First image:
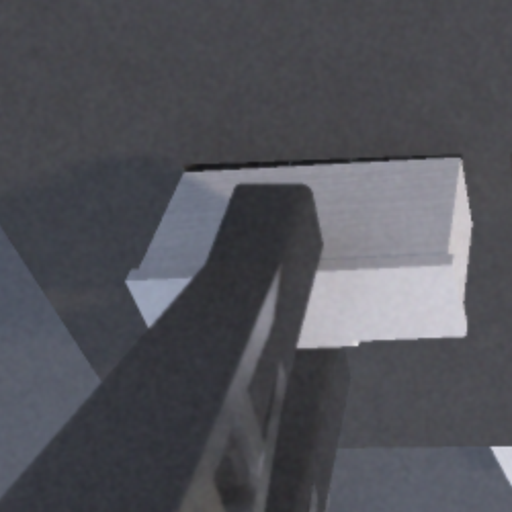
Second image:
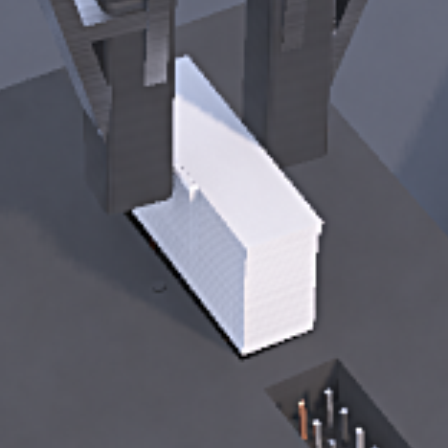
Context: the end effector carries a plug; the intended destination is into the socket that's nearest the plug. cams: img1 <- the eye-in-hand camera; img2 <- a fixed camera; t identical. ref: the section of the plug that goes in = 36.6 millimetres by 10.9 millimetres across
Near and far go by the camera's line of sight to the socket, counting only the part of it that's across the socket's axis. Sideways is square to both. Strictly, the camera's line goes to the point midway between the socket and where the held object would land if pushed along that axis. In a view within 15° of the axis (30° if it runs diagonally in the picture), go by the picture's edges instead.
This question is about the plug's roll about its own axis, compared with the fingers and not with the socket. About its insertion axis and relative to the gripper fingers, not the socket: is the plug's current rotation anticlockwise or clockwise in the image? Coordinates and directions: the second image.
anticlockwise
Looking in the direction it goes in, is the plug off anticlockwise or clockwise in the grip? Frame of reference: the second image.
anticlockwise
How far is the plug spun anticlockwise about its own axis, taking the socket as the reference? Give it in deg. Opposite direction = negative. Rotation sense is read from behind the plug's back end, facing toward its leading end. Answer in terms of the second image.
0
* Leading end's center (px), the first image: (331, 197)
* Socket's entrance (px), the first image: (330, 193)
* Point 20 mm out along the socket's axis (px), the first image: (299, 300)
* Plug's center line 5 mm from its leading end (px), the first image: (324, 220)
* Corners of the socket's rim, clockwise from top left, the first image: (182, 164), (461, 154), (473, 221), (211, 229)
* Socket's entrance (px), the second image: (213, 265)
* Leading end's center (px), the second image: (214, 261)
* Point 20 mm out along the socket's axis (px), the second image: (205, 163)
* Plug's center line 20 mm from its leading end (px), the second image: (215, 159)
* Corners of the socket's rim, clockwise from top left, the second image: (115, 202), (187, 174), (314, 330), (241, 361)
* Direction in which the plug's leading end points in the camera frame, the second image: [-0.19, 0.70, 0.69]
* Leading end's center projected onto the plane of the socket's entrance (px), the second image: (215, 266)
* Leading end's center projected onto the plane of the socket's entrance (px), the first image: (332, 192)
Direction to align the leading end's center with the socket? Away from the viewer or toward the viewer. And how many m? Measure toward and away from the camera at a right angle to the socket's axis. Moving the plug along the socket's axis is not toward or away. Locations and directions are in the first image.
Away, 0.0002 m
